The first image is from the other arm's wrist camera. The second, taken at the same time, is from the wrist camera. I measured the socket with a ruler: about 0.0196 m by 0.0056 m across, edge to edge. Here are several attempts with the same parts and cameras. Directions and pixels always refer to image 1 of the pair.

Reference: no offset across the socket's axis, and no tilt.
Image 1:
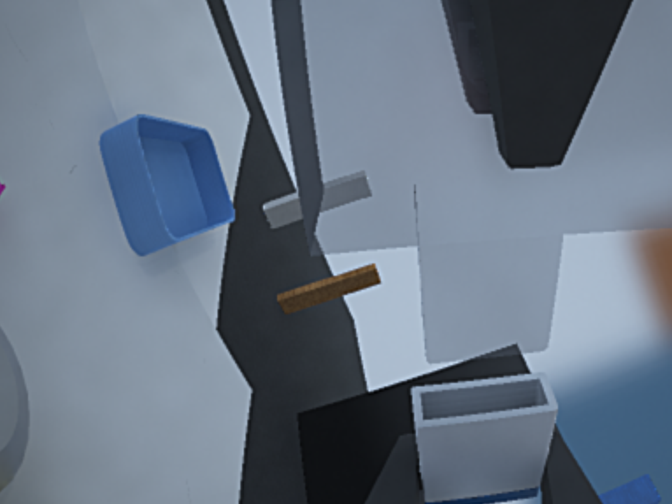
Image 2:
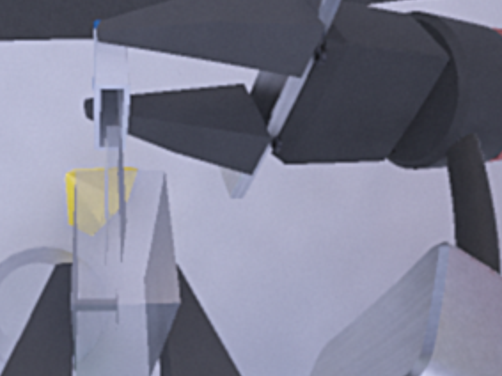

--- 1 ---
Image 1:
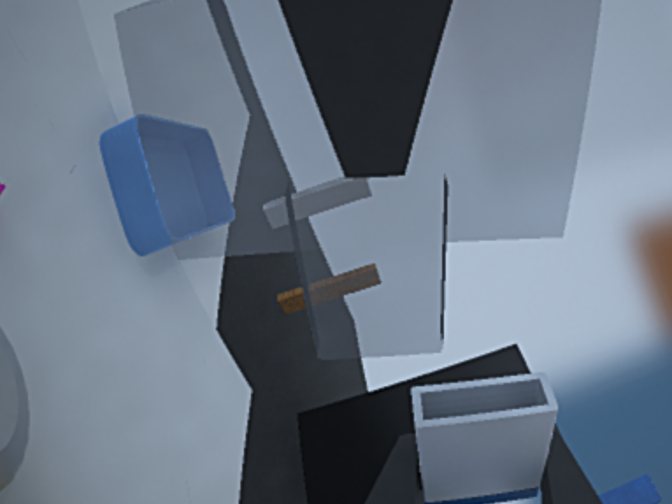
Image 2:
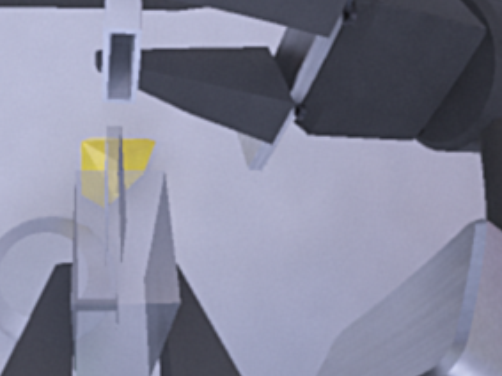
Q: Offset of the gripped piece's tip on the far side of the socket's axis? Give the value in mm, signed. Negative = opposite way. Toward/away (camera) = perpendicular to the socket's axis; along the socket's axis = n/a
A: -0.1
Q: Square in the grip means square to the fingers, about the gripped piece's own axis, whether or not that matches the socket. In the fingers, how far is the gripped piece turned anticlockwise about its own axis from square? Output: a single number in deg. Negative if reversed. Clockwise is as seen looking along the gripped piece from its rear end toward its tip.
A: 0
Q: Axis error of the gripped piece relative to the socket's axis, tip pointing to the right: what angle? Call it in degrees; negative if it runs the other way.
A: -3
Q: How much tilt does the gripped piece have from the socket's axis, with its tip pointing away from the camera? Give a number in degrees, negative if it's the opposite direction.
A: 4
